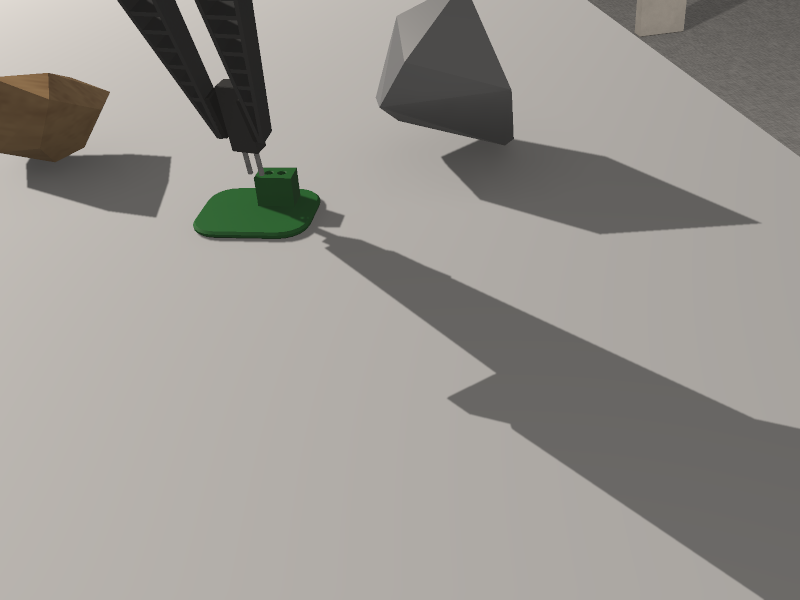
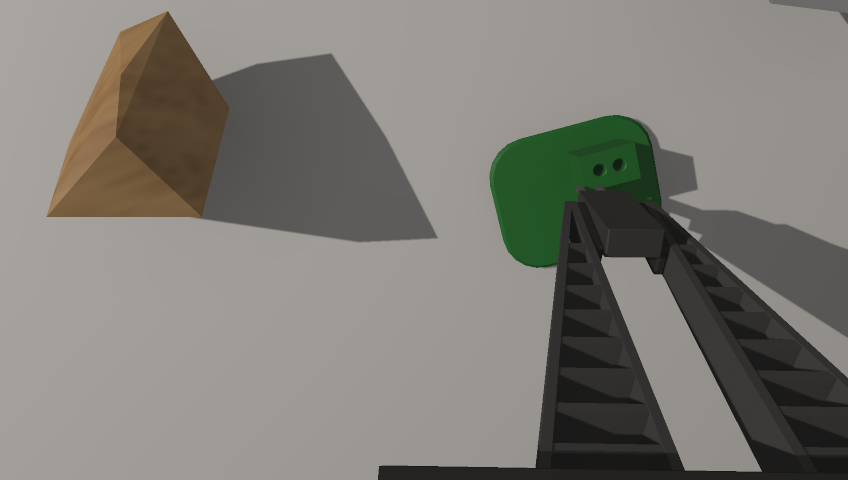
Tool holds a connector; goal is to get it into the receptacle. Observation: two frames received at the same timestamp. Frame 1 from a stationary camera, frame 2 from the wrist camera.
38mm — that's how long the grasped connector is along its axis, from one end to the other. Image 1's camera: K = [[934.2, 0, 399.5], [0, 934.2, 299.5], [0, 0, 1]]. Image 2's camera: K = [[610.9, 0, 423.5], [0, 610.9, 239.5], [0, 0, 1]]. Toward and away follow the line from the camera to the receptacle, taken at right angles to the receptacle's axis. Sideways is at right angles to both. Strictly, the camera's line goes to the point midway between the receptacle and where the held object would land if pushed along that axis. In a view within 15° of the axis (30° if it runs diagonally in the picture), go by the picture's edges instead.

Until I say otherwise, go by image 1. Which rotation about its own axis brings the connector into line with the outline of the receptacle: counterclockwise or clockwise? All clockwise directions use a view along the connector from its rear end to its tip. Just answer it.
counterclockwise

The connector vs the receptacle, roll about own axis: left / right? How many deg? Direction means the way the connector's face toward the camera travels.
15 degrees left

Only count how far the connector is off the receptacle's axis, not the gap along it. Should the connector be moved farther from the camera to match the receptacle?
Yes

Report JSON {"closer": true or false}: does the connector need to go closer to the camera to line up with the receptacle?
{"closer": false}

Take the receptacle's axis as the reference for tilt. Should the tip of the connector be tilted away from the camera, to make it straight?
No

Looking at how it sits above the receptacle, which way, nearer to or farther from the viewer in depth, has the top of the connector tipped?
Toward the viewer

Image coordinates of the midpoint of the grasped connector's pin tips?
(256, 173)

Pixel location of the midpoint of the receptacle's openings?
(275, 172)

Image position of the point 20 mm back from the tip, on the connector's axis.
(243, 127)

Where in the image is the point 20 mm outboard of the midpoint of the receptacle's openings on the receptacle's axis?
(268, 123)

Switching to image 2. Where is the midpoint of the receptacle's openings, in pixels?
(609, 167)

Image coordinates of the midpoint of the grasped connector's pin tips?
(589, 189)

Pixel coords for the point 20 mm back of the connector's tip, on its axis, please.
(611, 214)

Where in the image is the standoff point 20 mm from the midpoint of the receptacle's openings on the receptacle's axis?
(637, 179)

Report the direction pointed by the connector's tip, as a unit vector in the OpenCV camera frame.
[0.01, -0.36, 0.93]

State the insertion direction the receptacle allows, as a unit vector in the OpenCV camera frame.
[-0.01, -0.25, 0.97]

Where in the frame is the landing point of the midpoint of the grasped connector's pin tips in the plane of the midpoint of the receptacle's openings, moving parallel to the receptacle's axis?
(588, 188)

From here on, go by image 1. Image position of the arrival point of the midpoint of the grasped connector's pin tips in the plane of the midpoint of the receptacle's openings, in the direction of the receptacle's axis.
(256, 177)

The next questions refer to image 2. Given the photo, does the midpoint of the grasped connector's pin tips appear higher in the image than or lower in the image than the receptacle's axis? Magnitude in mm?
7.0 mm lower

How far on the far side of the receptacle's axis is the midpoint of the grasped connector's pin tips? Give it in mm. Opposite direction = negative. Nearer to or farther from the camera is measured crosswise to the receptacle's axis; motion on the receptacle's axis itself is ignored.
-2.1

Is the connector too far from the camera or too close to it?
Too close to the camera, by 2.1 mm.
